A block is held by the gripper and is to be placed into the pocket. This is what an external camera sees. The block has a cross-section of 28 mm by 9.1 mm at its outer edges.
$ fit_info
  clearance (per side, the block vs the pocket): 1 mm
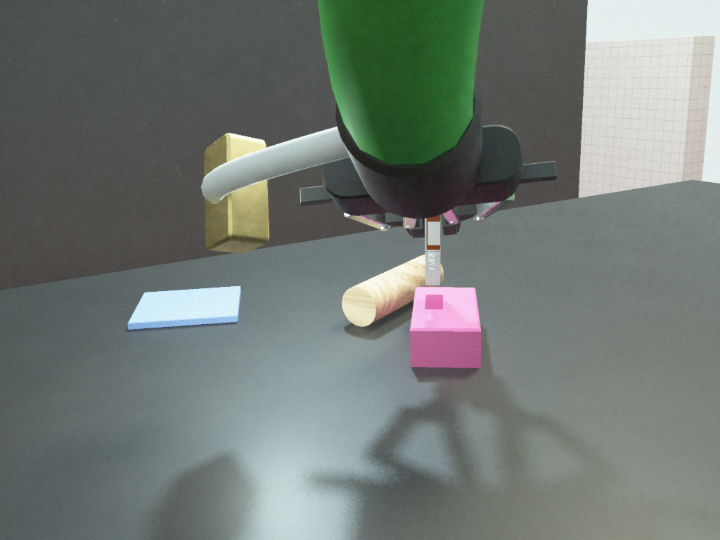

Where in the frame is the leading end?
[433, 279]

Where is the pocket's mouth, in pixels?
[434, 301]

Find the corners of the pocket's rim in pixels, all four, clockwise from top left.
[426, 294], [443, 294], [442, 309], [424, 309]

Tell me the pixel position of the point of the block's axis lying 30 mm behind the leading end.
[432, 232]

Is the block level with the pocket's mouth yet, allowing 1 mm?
no

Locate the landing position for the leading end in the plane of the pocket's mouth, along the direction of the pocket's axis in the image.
[433, 301]

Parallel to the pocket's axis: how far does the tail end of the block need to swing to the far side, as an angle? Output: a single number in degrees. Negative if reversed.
0.2

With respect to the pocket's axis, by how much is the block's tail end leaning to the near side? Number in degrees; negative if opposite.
0.2
